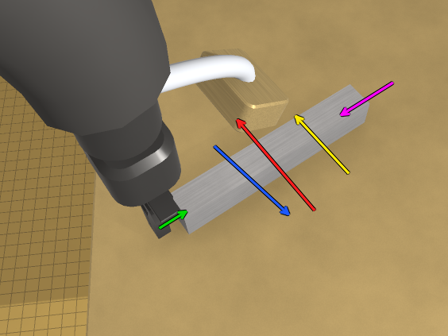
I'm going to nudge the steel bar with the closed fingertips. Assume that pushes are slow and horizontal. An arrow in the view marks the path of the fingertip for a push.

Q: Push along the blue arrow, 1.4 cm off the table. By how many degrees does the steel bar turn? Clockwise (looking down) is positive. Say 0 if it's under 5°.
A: -43
